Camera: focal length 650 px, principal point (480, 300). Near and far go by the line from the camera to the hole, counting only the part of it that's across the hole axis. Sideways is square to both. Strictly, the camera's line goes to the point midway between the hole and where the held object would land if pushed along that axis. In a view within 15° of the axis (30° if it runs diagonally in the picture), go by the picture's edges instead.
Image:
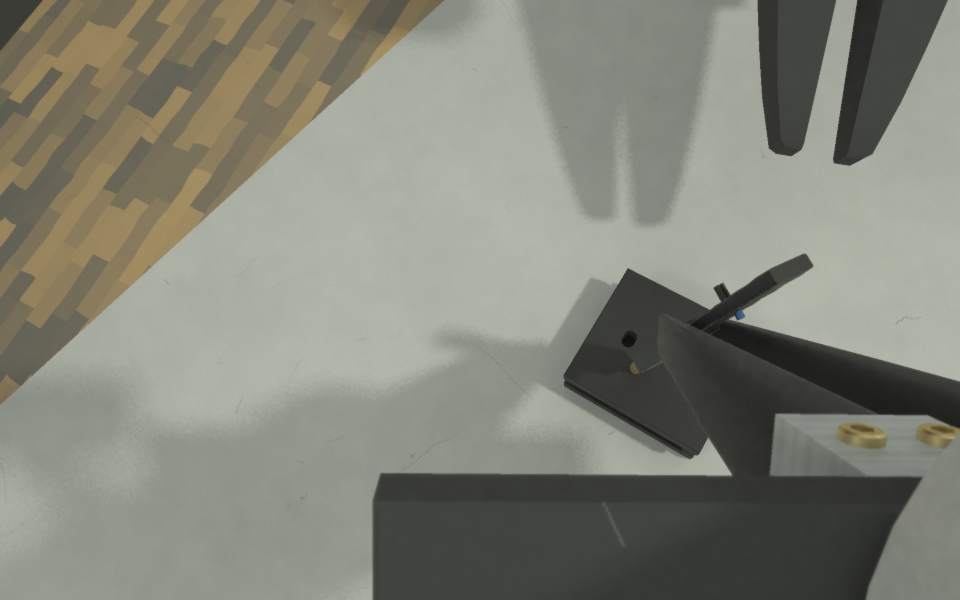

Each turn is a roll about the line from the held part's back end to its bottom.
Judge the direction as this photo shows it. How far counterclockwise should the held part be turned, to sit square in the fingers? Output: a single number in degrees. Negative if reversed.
-25

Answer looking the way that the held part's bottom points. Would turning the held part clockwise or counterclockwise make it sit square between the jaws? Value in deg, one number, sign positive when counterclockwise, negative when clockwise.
-25

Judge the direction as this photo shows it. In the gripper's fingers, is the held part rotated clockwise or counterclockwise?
counterclockwise

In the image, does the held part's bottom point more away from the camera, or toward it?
away

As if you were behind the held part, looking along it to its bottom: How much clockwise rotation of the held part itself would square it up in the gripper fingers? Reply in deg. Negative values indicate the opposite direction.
25
